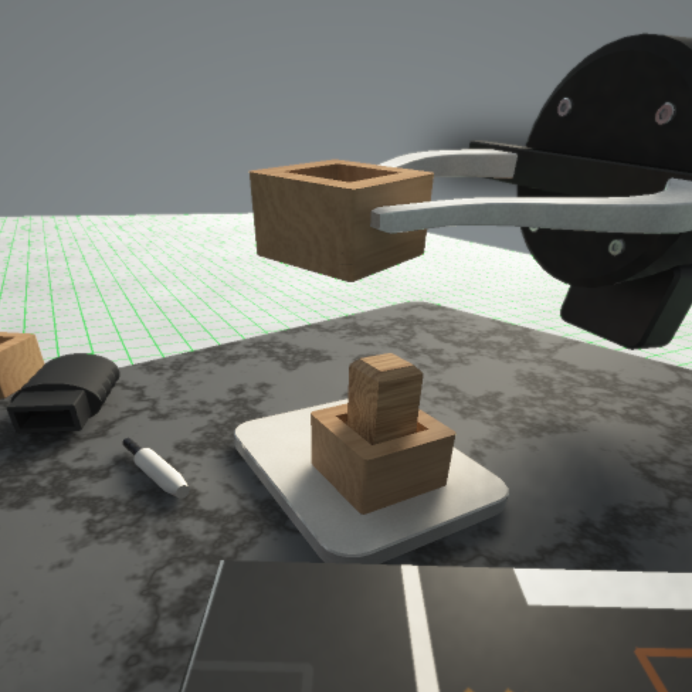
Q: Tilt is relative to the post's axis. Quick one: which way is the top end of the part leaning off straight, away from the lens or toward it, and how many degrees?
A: Toward the lens, 6.5°

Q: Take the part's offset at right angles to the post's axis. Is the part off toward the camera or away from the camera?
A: away from the camera

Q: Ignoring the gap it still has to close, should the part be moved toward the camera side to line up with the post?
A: Yes

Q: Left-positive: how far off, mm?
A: 13.4 mm
